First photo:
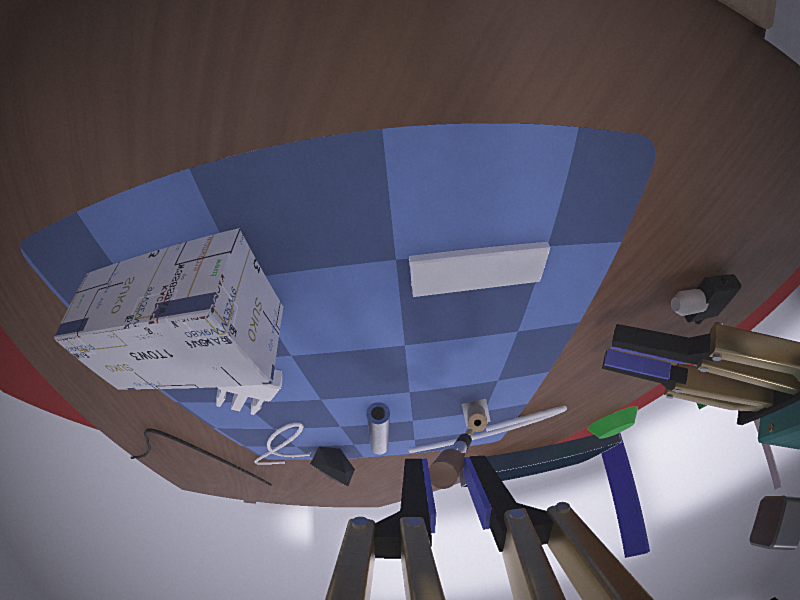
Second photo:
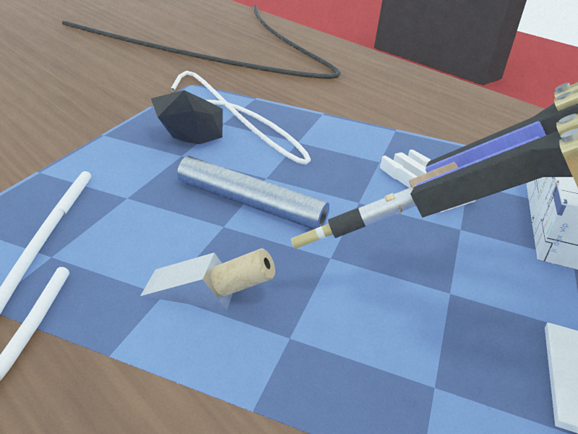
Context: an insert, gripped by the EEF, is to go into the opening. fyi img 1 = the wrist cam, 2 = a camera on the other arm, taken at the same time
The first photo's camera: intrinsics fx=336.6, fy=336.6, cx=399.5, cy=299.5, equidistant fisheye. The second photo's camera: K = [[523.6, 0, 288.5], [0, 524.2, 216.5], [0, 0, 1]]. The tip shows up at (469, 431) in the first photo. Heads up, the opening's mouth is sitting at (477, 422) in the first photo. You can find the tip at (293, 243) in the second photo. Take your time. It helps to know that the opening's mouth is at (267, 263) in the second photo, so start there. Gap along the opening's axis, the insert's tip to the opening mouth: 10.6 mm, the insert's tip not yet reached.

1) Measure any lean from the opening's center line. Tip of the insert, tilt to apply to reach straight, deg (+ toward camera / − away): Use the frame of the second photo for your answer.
-11.5°
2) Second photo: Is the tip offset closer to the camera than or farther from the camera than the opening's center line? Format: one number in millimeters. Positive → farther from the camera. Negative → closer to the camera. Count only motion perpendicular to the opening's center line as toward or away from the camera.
4
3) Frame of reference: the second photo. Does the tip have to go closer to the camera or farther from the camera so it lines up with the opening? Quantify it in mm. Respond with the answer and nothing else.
4 mm closer
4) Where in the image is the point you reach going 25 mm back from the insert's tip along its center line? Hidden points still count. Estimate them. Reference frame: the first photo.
(461, 446)
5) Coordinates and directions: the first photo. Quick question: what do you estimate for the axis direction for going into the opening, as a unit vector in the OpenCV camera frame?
[0.18, 0.04, 0.98]
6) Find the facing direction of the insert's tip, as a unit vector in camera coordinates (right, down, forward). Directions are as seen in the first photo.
[0.36, 0.09, 0.93]
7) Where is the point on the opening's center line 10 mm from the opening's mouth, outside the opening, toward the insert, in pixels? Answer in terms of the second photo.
(291, 254)
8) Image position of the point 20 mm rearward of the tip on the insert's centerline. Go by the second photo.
(344, 223)
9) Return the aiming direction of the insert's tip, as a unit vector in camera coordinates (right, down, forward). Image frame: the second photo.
[-0.91, 0.37, 0.18]
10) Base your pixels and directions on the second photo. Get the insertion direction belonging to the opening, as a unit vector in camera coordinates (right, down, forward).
[-0.86, 0.35, 0.37]
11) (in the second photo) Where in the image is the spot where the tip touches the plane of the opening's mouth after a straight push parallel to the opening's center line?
(268, 253)
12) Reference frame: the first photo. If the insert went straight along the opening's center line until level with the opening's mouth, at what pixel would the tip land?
(469, 426)
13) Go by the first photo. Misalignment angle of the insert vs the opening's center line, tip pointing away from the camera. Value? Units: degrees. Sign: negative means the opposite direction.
4.5
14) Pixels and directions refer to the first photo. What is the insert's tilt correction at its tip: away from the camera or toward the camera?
The tip needs 4.5° toward the camera.
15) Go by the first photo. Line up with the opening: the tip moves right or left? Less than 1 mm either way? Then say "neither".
Right
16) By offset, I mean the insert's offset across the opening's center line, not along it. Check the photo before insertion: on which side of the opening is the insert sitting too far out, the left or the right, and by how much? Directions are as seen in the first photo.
The left, 5 mm
